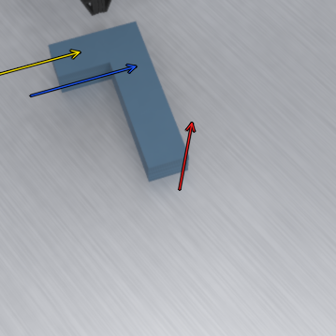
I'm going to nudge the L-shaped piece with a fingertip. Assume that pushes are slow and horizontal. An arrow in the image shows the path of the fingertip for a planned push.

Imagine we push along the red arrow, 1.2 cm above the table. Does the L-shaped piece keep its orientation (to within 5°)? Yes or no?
No
